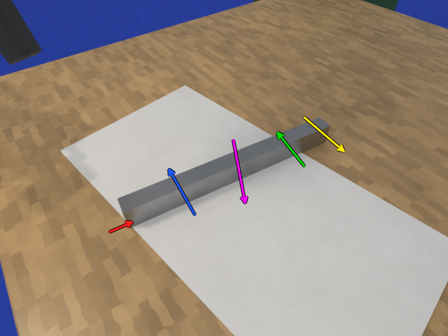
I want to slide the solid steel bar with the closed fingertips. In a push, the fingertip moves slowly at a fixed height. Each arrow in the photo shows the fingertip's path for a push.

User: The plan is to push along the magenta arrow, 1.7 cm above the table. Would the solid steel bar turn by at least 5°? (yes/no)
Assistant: yes
